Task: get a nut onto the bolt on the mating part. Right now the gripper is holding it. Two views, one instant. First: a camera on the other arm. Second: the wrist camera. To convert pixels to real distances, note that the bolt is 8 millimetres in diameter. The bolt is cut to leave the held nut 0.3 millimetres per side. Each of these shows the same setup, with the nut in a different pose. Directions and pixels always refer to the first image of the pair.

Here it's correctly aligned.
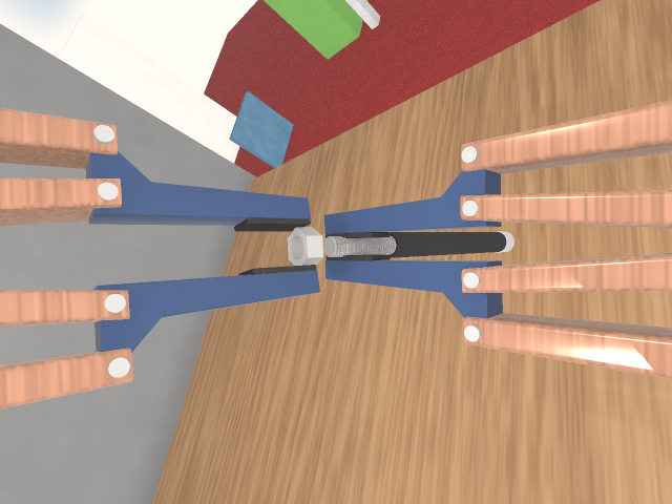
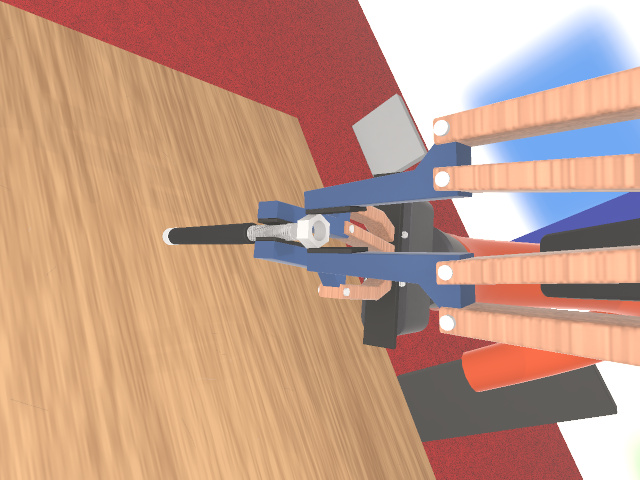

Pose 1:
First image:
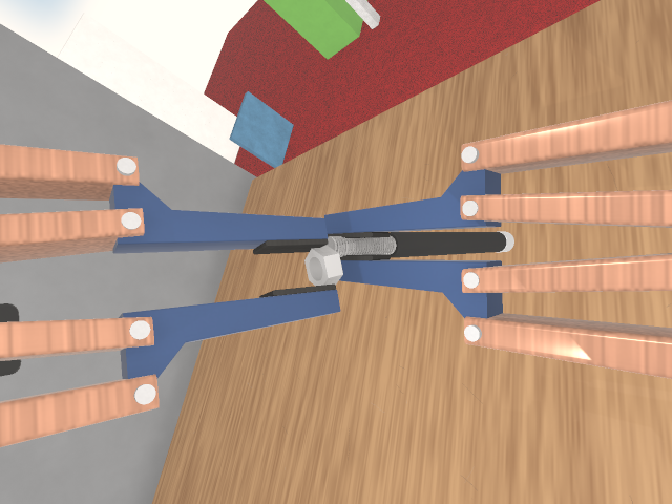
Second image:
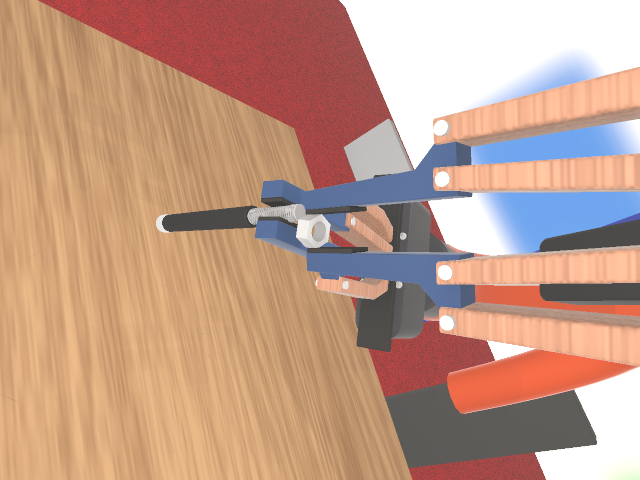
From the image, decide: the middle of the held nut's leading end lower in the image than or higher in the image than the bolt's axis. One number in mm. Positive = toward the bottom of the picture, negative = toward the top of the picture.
7
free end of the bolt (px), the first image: (329, 246)
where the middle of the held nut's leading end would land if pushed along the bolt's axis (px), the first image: (335, 265)

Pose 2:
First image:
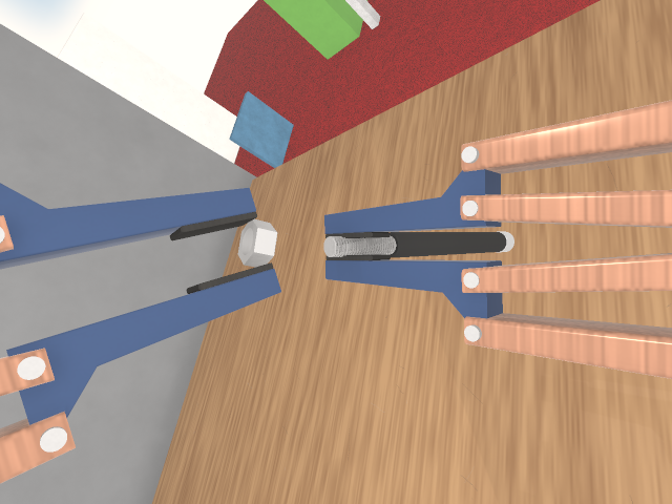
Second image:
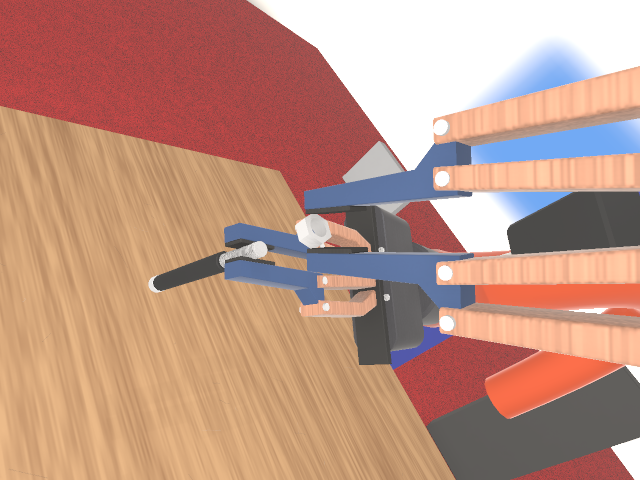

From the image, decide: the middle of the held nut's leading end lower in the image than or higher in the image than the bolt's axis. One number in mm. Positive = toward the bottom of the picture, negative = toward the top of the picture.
-1
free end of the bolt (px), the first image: (329, 246)
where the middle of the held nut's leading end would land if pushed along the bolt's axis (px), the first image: (336, 244)

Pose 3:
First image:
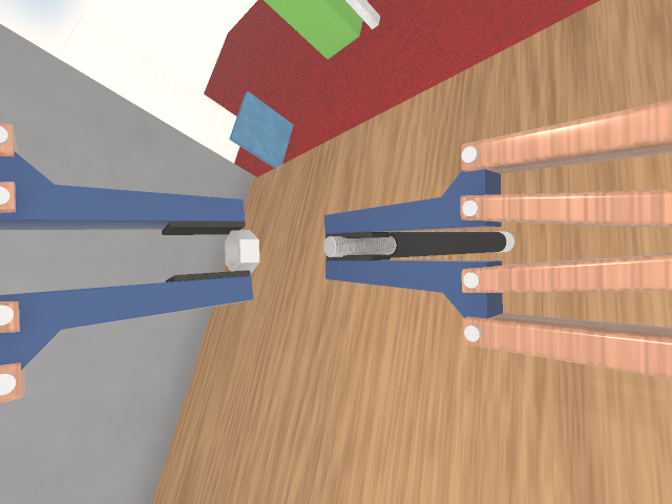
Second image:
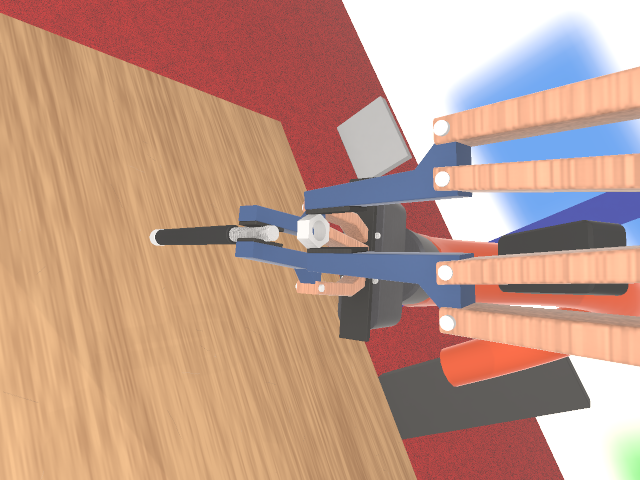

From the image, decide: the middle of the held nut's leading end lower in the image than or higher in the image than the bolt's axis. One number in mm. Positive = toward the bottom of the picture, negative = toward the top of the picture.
1
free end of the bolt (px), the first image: (329, 246)
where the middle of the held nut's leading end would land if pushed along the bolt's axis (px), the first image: (319, 249)

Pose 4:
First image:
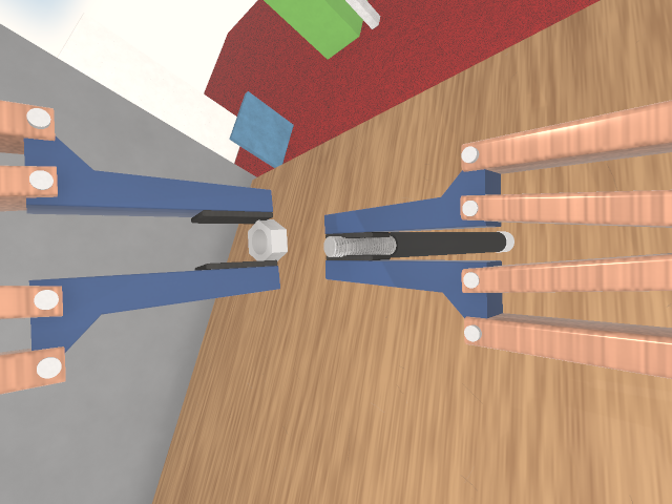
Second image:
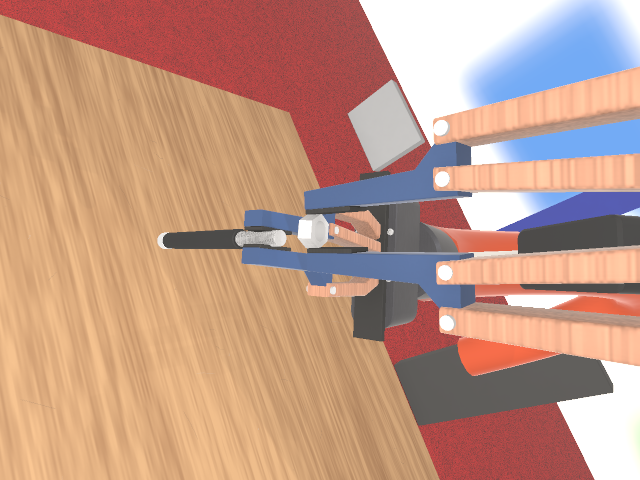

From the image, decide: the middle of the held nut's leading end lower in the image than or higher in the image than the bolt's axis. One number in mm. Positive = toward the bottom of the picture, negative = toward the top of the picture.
-2
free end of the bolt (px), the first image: (329, 246)
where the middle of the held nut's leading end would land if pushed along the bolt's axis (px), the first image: (323, 240)

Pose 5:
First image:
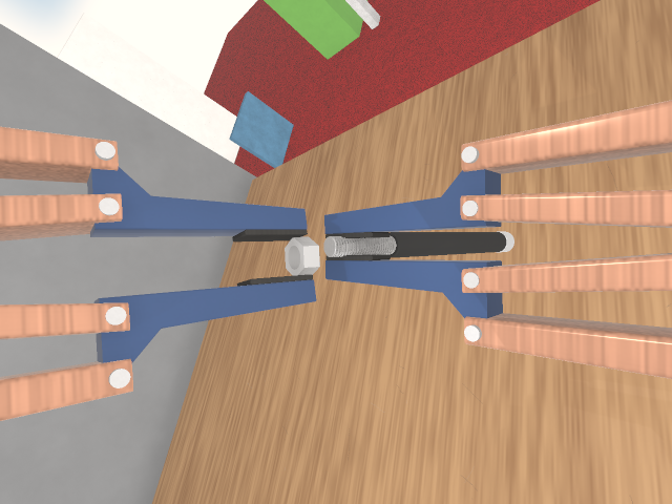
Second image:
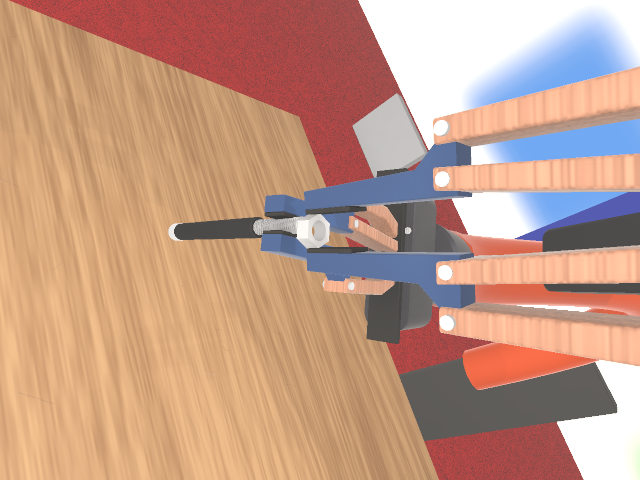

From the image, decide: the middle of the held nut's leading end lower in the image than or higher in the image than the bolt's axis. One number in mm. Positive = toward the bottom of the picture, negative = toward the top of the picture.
3
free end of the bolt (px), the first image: (329, 246)
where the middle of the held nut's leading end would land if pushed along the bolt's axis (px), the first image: (324, 256)
